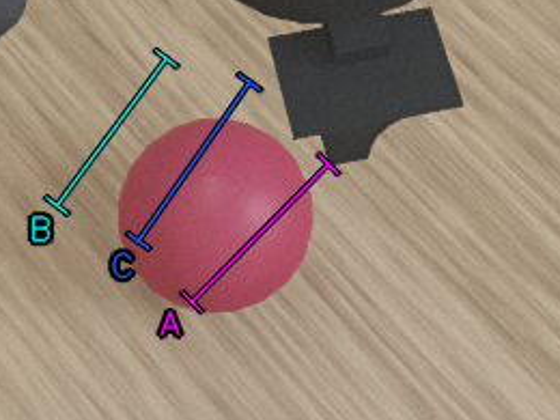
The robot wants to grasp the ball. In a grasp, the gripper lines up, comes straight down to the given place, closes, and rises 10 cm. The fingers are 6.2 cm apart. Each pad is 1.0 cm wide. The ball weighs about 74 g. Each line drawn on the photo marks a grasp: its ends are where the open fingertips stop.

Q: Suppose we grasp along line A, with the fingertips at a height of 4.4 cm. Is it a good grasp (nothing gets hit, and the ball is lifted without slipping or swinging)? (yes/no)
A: no
